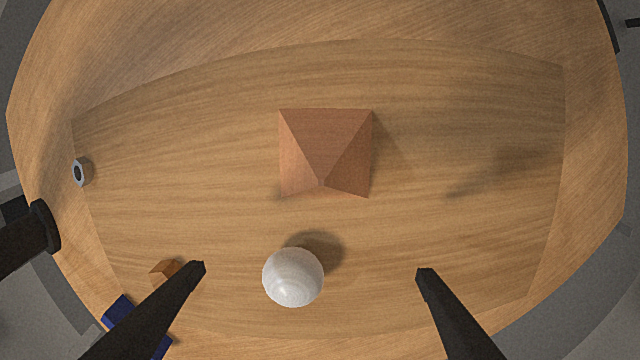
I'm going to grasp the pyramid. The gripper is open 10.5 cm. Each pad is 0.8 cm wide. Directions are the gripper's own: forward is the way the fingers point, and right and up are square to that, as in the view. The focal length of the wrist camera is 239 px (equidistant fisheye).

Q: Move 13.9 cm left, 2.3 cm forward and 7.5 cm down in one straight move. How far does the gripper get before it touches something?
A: All the way
